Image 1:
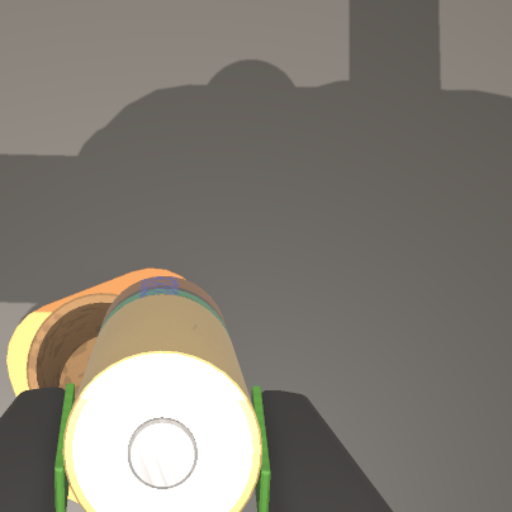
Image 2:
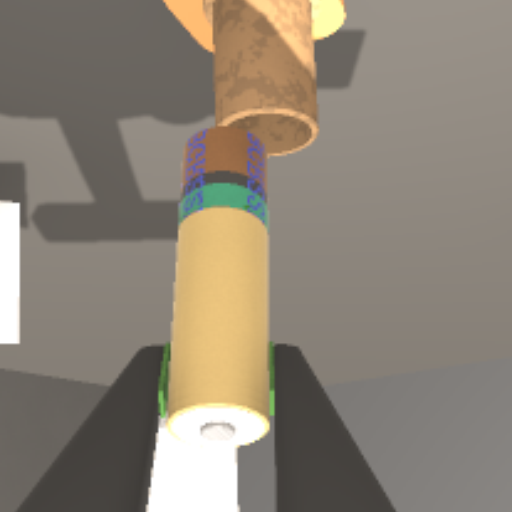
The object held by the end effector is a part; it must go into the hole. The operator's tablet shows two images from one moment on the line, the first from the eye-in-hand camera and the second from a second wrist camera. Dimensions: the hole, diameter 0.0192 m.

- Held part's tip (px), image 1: x=163, y=338
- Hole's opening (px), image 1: x=101, y=366
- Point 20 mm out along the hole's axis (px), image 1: x=88, y=347
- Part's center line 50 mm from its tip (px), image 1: x=162, y=414
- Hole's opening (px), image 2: x=267, y=134
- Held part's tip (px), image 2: x=225, y=155
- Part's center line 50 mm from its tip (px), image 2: x=220, y=354
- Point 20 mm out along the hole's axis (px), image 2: x=271, y=222
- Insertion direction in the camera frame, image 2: [-0.05, -0.97, 0.24]
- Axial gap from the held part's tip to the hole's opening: 2.7 mm
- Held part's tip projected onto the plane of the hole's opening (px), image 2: x=225, y=144
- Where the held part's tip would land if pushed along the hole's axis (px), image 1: x=164, y=341
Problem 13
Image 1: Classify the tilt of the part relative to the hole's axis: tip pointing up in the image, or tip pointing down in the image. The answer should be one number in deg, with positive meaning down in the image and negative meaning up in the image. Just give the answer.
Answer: -18
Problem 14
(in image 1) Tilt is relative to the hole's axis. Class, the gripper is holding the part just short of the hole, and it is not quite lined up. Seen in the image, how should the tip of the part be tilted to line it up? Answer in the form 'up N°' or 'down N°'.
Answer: down 18°
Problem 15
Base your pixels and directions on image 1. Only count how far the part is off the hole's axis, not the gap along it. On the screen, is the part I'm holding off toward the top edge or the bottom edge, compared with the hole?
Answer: top
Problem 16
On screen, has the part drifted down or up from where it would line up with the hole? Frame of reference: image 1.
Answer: Up
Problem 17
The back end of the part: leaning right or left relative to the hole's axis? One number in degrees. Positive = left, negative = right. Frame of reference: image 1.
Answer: -1
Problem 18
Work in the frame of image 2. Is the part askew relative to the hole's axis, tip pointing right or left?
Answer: Right
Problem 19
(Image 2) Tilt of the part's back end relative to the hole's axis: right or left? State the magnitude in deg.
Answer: Left, 2°
